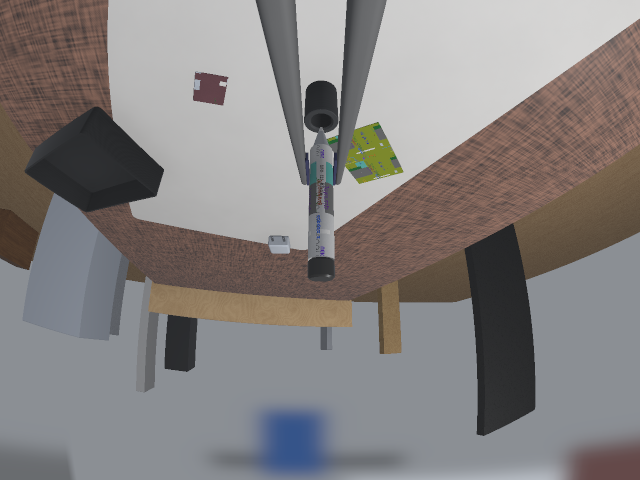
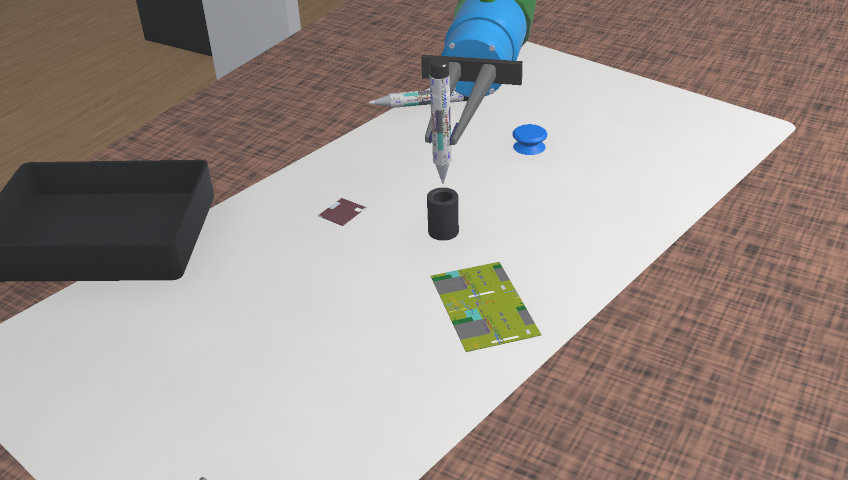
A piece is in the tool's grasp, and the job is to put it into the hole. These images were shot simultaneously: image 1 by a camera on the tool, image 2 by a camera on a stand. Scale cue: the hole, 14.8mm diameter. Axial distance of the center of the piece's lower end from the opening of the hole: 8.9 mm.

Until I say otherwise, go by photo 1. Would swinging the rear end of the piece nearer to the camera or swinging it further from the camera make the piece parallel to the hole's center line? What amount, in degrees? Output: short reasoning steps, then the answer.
If it were straight, the piece would be seen about 46° from end-on
It's seen about 47° from end-on
Its rear end leans 47 - 46 = 1° further from the camera, so its leading end points nearer to the camera
=> 1° nearer

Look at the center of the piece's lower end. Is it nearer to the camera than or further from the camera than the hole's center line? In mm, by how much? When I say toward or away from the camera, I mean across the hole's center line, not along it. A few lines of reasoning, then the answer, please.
Photo 1: leading end at [321, 127], hole at [321, 122]
Photo 2: leading end at [443, 183], hole at [442, 195]
Let g be the gap along the axis, d the offset away from photo 1's camera, and s the offset to the right in photo 1
s ≈ -0.1 mm
In photo 1 it looks 3.7 mm out along the axis: 0.7 g + 0.71 d = 3.7
In photo 2 it looks 9.4 mm out along the axis: 0.84 g - 0.54 d - 0.13 s = 9.4
Solving: g = 8.9 mm, d = -3.6 mm
=> 3.6 mm nearer

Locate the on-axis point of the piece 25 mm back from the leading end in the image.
[321, 156]

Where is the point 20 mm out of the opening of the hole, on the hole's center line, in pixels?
[321, 142]

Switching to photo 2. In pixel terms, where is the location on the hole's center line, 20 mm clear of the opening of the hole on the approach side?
[441, 173]

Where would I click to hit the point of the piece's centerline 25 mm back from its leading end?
[442, 155]

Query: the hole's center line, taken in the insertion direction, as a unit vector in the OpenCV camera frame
[0.03, 0.81, 0.59]

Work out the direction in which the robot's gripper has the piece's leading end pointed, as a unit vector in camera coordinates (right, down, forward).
[0.04, 0.80, 0.60]

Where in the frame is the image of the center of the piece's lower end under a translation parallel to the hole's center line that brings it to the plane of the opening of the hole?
[443, 193]

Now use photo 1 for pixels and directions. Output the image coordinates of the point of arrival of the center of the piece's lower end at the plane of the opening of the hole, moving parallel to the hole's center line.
[321, 118]

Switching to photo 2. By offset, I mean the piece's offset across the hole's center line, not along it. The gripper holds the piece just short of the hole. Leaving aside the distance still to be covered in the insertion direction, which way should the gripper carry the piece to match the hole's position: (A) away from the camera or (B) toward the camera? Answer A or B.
B

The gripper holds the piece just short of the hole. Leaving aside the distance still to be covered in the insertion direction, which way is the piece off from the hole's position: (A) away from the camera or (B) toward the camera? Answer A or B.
A
